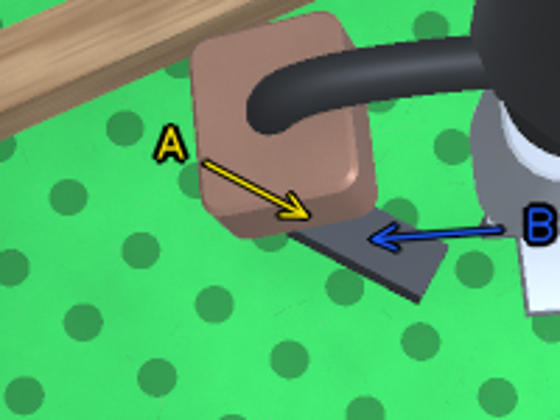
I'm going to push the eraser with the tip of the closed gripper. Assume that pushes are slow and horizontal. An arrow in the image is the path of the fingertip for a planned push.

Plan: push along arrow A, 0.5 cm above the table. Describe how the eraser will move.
It slides along with almost no turn.
